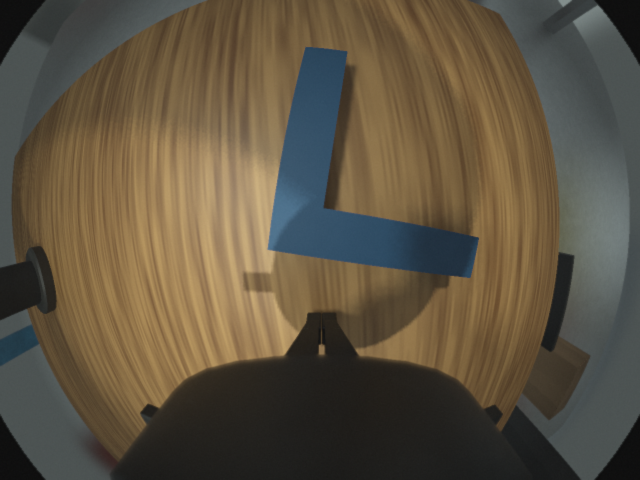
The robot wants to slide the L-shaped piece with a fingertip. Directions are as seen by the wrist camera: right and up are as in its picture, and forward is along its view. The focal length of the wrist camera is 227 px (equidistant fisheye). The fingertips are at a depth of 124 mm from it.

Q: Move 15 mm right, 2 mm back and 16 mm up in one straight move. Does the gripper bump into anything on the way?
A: No
